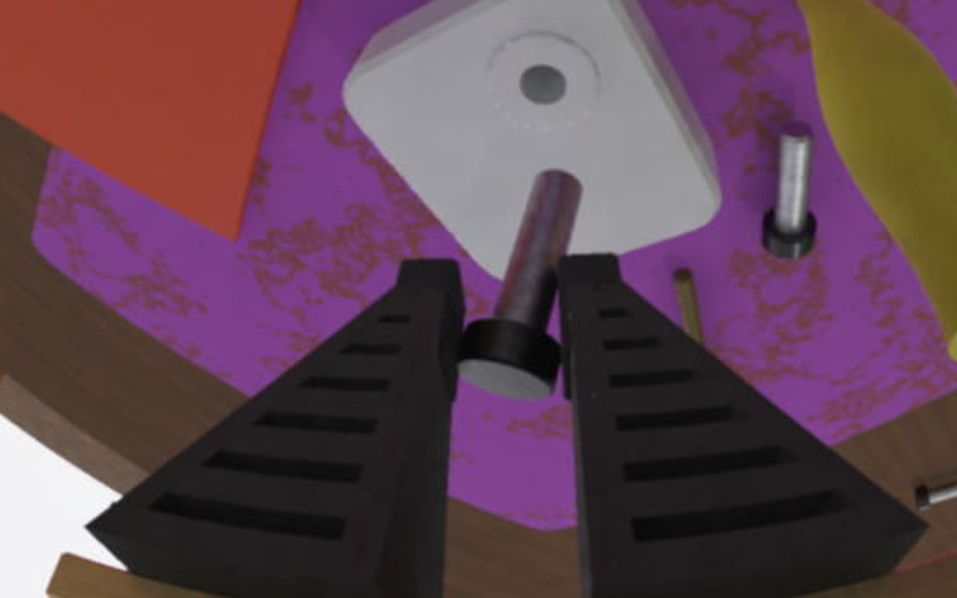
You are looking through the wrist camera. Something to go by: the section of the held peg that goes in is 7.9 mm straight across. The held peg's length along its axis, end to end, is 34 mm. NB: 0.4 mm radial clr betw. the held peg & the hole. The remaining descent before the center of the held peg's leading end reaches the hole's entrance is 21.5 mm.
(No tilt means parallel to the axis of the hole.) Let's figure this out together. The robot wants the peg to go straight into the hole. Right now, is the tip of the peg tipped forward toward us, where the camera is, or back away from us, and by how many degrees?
Forward toward us, 11 degrees.
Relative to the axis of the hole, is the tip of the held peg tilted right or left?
right
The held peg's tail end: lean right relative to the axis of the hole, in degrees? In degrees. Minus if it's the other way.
-7
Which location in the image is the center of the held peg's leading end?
[559, 181]
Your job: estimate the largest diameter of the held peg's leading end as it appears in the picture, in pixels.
39
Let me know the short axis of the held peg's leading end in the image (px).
23
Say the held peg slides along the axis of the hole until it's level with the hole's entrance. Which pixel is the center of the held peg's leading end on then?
[568, 104]
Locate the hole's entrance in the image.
[543, 85]
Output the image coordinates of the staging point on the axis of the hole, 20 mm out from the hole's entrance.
[530, 154]
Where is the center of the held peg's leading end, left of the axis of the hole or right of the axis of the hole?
right
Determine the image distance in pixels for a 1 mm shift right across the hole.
5.5
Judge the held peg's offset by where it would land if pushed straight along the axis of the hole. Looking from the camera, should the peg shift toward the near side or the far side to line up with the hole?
Near side
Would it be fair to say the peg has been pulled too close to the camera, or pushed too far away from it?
pushed
